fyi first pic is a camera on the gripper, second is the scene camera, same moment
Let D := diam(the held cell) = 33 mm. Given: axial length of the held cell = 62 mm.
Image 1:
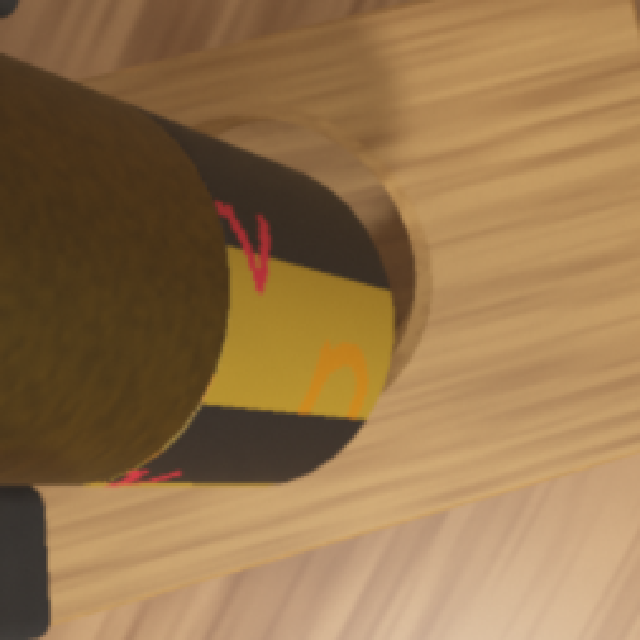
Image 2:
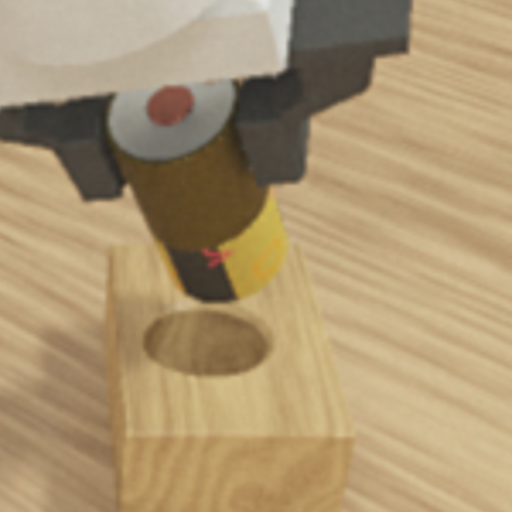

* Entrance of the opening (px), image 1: x=263, y=271
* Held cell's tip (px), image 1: x=250, y=326
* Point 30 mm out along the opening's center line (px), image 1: x=223, y=299
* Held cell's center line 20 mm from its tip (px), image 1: x=107, y=298
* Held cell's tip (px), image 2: x=226, y=252
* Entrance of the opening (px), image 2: x=205, y=337
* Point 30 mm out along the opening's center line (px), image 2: x=215, y=243
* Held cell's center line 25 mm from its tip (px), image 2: x=205, y=197
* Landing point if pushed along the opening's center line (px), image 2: x=217, y=335
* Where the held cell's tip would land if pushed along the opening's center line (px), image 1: x=281, y=297
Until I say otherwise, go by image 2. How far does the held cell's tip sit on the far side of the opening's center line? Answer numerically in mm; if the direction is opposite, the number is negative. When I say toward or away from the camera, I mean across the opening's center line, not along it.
1.4
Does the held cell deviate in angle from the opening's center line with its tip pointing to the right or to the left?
Right
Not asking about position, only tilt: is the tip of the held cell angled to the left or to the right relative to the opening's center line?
Right
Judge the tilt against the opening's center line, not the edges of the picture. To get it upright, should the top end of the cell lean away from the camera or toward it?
away
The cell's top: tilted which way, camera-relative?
Toward the camera.
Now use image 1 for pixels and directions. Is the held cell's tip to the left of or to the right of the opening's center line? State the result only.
Right
